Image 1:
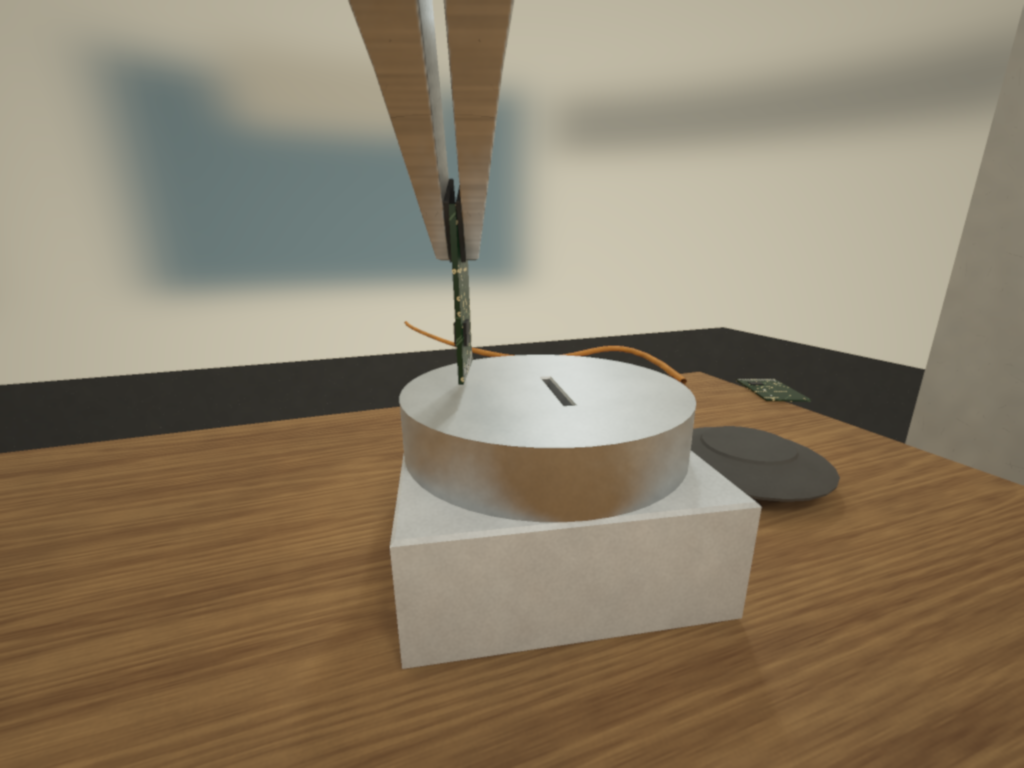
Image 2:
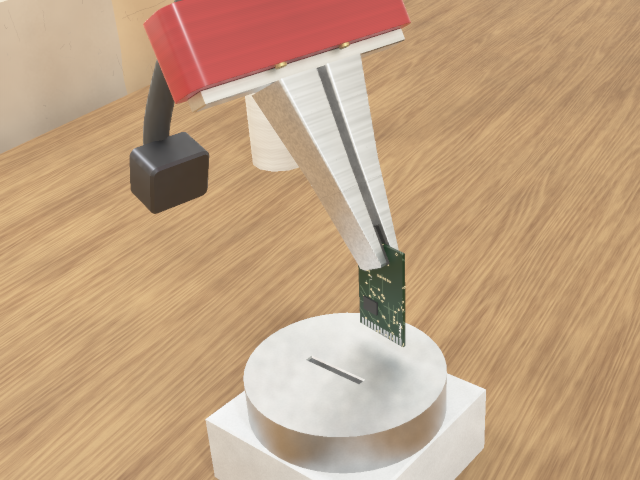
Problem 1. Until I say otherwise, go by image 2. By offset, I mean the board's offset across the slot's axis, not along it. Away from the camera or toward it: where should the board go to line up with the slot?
Toward it
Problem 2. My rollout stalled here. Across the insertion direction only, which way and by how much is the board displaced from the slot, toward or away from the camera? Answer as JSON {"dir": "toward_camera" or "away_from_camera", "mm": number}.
{"dir": "away_from_camera", "mm": 17}
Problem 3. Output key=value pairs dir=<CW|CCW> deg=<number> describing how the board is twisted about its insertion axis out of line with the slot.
dir=CW deg=9
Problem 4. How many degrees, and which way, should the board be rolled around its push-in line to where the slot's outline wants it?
9° counterclockwise.
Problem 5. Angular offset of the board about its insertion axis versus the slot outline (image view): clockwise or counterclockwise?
clockwise
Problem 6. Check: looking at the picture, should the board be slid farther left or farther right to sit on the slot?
Farther left
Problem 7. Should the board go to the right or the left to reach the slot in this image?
The left
